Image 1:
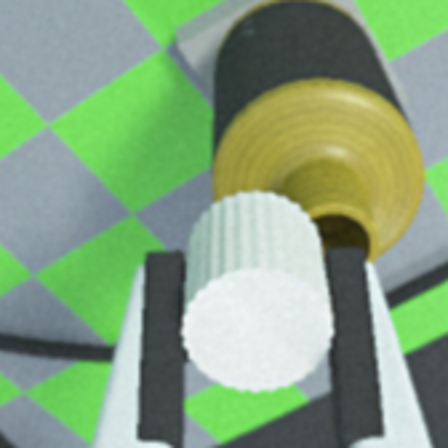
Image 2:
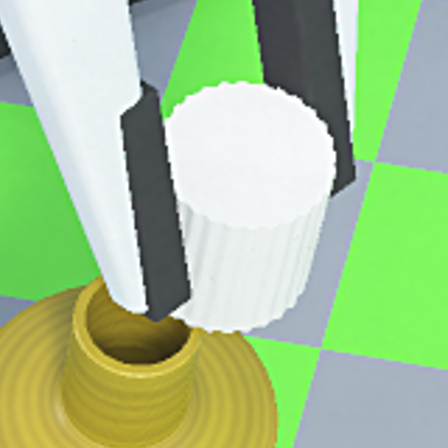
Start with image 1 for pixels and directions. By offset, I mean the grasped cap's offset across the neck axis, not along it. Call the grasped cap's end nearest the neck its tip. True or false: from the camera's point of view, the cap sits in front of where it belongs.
True

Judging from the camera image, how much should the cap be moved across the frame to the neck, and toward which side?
13.0 mm toward the right

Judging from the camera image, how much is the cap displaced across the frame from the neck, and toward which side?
13.0 mm toward the left

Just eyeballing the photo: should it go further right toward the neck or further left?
It should go further right.
